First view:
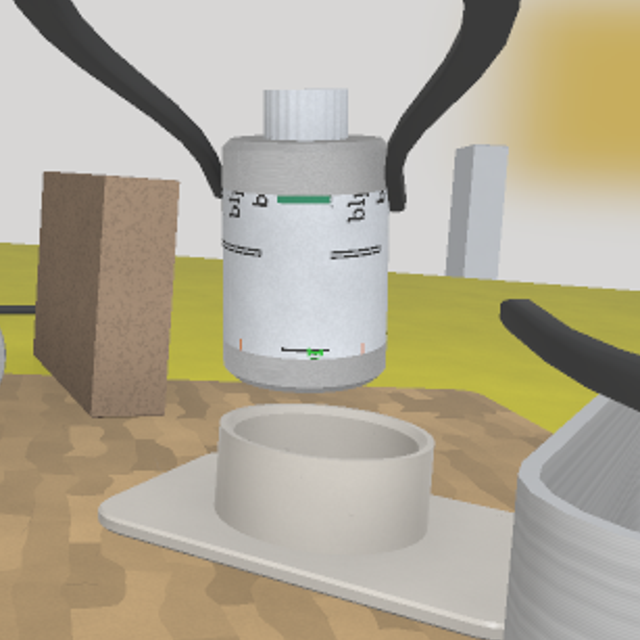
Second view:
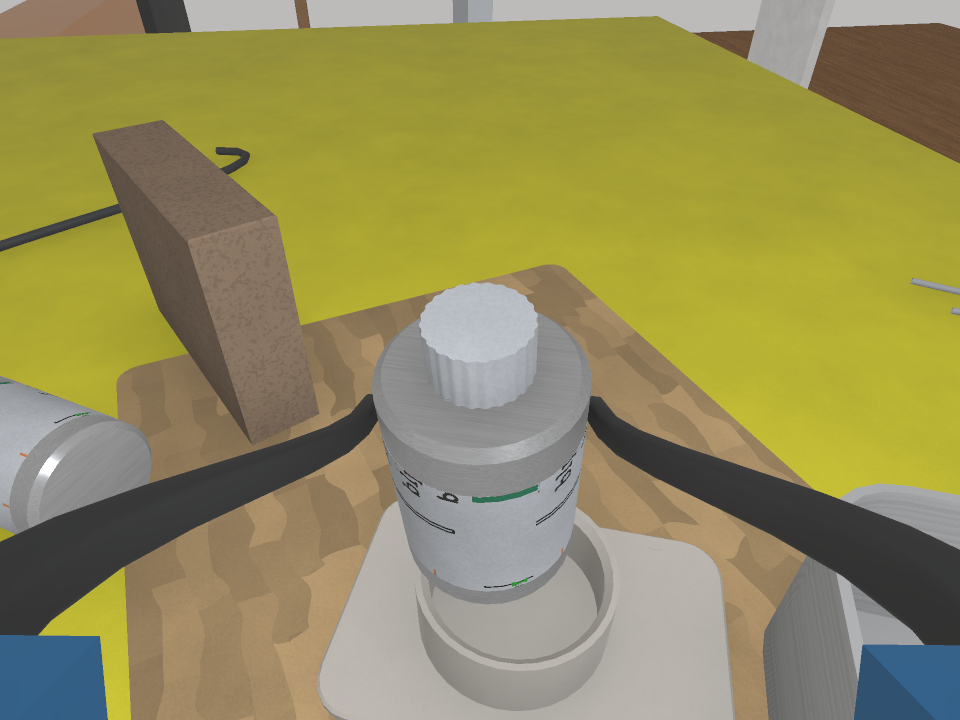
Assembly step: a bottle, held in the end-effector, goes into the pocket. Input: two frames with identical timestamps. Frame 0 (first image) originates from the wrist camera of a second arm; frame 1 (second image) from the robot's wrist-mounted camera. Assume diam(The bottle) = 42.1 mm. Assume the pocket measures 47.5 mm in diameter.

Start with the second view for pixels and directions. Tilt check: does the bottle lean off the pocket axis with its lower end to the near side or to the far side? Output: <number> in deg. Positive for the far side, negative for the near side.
7
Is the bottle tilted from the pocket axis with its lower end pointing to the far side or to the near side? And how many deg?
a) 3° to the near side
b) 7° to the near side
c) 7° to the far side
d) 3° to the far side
c
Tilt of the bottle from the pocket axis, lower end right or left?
right
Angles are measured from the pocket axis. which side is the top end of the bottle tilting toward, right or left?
left
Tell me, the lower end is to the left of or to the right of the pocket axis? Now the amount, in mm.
left, 7.6 mm
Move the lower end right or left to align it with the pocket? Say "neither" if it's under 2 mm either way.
right
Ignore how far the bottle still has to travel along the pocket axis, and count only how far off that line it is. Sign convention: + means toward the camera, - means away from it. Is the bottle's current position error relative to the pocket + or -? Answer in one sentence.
The error is -.
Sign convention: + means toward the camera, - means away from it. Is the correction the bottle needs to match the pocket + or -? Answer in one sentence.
The correction is +.
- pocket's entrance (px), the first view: (325, 429)
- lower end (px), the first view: (304, 369)
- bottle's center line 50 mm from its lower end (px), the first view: (305, 178)
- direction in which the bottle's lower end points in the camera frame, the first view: [0.01, 0.99, 0.16]
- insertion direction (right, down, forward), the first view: [-0.07, 1.00, 0.06]
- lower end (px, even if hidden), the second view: (489, 527)
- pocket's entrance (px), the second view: (516, 567)
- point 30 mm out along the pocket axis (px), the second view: (521, 496)
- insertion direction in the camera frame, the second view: [-0.01, 0.78, 0.62]
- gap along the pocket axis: 14.1 mm
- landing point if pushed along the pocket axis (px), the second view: (489, 558)
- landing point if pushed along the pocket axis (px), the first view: (300, 422)
